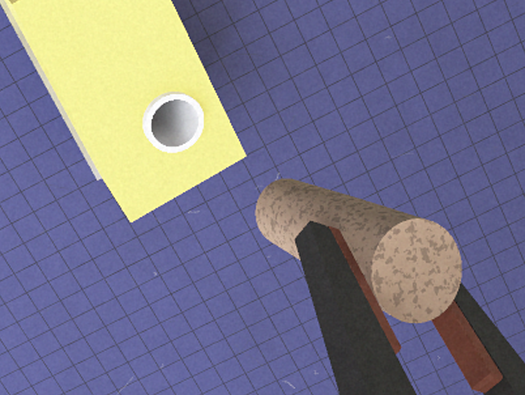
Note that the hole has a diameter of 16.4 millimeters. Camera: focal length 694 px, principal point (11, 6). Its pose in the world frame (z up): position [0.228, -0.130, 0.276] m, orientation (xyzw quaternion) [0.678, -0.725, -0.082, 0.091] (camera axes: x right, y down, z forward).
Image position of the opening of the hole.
(174, 123)
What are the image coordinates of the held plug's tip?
(286, 211)
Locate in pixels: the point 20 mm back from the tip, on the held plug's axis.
(346, 238)
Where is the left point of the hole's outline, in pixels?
(150, 124)
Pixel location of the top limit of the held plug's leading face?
(284, 178)
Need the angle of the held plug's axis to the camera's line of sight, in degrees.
34 degrees
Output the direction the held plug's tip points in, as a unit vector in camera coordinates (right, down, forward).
[-0.18, 0.04, 0.98]
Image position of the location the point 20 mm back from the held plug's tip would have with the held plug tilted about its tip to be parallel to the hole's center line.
(341, 261)
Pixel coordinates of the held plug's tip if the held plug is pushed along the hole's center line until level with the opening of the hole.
(160, 100)
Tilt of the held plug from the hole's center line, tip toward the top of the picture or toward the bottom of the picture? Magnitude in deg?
Down, 12 degrees
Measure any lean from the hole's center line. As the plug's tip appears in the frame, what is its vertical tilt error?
Tip tilted down
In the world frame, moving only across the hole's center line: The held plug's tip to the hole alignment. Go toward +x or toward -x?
-x
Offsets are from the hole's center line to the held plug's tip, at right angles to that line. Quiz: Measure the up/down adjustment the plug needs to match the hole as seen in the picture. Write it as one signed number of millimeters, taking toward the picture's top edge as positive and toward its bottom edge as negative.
-8.1 mm
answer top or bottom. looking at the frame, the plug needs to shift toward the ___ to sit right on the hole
bottom
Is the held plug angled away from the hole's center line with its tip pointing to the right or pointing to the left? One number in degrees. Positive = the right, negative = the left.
-2
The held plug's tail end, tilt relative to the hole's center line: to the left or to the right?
Right
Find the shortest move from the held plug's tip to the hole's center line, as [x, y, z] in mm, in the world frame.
[-8.5, -4.6, -0.1]
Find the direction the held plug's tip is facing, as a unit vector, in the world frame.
[-0.26, 0.18, -0.95]
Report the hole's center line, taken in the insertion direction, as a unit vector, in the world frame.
[-0.06, 0.12, -0.99]
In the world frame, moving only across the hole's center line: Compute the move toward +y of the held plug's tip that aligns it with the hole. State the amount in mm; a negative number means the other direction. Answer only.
-4.6
